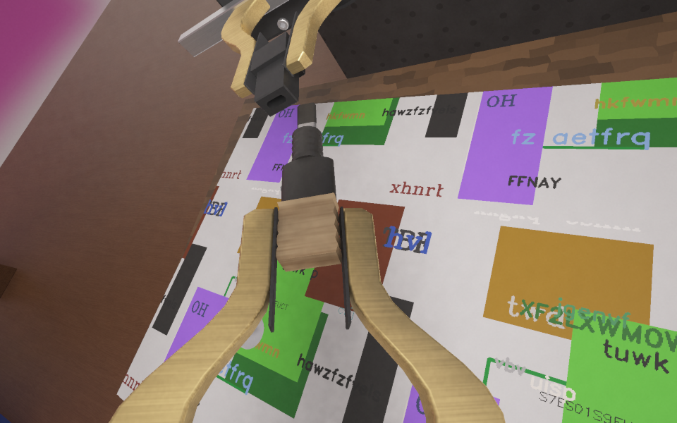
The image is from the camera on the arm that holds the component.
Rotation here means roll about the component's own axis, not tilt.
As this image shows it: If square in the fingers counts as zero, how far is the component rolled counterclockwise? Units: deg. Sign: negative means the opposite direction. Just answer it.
14

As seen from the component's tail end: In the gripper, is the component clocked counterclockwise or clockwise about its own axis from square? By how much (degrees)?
Counterclockwise, 14°

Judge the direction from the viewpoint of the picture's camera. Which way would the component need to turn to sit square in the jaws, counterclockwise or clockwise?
Clockwise

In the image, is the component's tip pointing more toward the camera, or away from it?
Away
